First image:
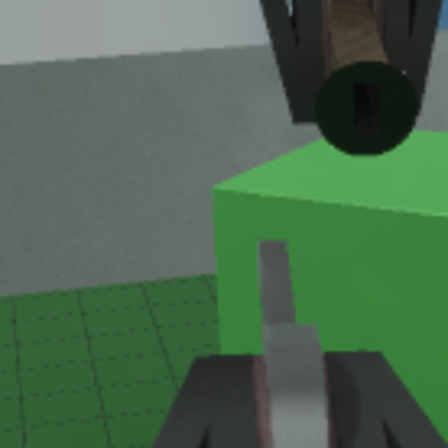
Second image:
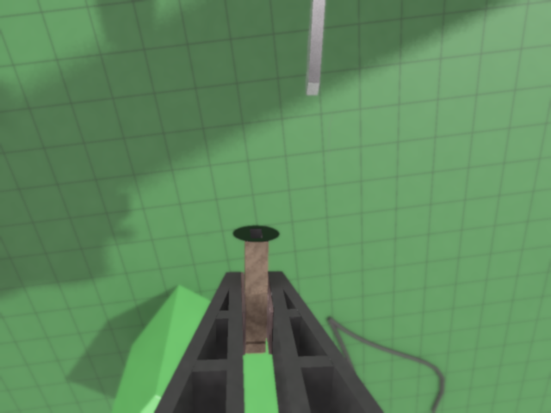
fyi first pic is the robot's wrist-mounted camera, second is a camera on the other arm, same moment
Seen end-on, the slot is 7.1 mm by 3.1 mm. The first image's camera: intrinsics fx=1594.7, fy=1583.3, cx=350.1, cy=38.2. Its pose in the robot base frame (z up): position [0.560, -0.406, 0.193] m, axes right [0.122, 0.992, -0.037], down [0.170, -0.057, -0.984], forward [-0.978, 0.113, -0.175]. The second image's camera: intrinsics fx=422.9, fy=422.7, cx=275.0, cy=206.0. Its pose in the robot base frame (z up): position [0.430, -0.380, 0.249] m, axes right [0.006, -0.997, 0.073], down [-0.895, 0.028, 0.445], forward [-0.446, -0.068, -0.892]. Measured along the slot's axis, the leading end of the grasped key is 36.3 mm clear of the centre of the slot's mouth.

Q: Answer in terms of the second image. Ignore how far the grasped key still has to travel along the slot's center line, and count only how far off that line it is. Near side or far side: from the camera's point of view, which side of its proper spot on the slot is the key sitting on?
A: Far side

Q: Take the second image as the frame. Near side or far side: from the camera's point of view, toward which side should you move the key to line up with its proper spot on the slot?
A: Near side

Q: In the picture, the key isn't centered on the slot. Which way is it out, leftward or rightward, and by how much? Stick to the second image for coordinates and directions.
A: Rightward, 13 mm
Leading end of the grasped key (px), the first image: (271, 257)
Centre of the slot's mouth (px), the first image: (366, 109)
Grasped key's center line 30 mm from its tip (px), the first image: (286, 414)
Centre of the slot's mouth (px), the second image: (256, 233)
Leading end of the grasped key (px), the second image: (311, 94)
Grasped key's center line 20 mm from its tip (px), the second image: (317, 5)
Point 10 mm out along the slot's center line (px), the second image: (256, 197)
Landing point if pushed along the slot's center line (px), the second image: (304, 231)
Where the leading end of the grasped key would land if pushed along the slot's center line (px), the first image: (257, 122)
